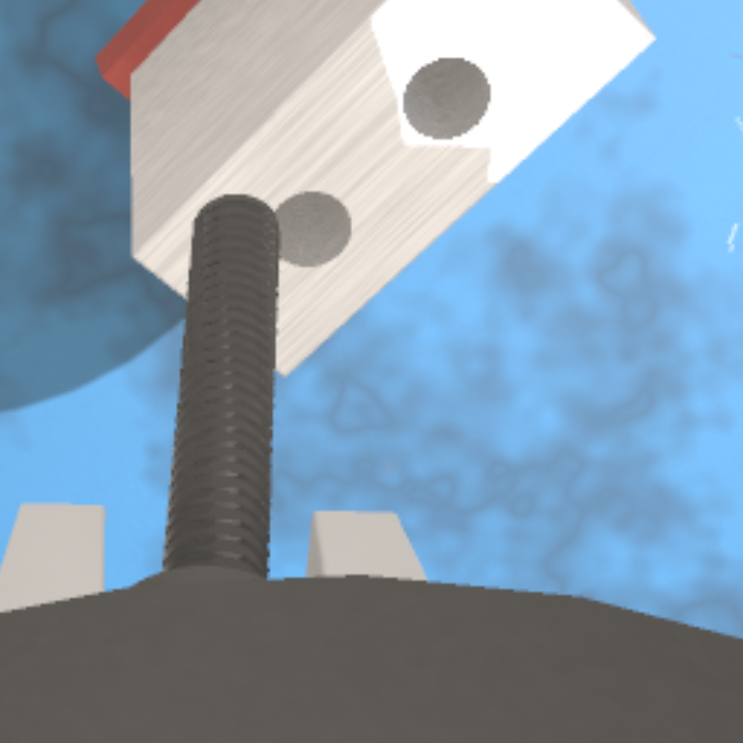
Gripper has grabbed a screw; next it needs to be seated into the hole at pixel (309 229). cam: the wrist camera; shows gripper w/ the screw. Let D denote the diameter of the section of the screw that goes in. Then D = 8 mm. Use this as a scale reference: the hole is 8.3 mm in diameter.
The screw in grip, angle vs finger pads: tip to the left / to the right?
right

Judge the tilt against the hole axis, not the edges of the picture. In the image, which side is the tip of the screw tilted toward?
Right

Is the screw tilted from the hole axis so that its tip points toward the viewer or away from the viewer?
toward

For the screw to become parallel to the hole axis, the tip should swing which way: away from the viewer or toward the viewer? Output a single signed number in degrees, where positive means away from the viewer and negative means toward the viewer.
8

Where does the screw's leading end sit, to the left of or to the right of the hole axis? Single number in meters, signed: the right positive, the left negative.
-0.0068

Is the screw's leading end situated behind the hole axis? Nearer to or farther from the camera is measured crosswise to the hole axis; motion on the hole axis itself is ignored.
no
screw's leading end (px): (236,227)
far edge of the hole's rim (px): (315,266)
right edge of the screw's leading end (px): (278,222)
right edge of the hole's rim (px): (351,222)
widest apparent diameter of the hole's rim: 84 px
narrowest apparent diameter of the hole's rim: 74 px
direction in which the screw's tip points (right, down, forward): [0.09, -0.70, 0.71]
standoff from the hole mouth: 0.0141 m
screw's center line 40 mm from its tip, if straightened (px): (266,479)
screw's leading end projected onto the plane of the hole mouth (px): (228,161)
